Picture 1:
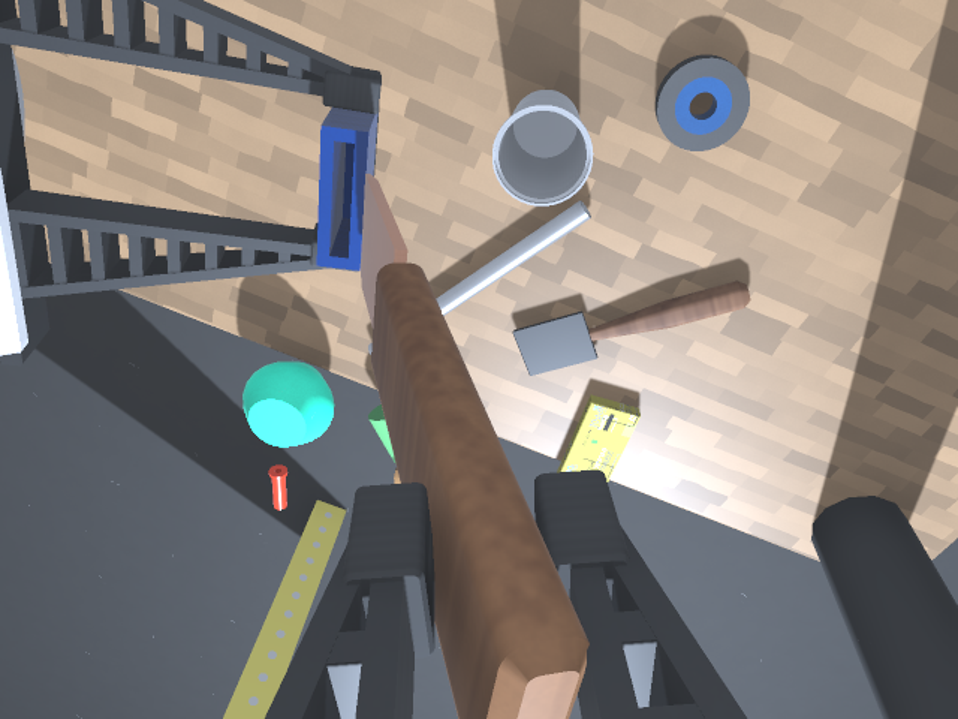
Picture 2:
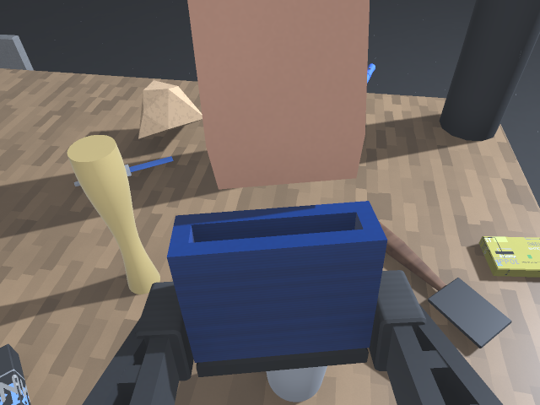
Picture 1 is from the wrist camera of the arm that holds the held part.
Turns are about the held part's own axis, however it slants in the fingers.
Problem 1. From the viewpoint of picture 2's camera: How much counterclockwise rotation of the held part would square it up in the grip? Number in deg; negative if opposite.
11
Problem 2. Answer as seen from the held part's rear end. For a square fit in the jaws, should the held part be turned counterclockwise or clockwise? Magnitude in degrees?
counterclockwise, 11°
